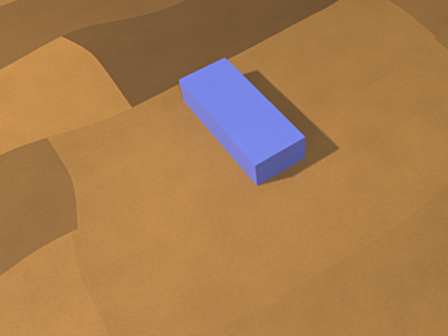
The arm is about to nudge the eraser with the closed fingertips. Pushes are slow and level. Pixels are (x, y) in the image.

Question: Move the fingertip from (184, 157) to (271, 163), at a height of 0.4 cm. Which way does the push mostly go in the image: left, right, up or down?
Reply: right

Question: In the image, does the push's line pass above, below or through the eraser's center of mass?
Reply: Below it

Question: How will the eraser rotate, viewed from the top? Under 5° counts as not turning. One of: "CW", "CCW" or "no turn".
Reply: CCW
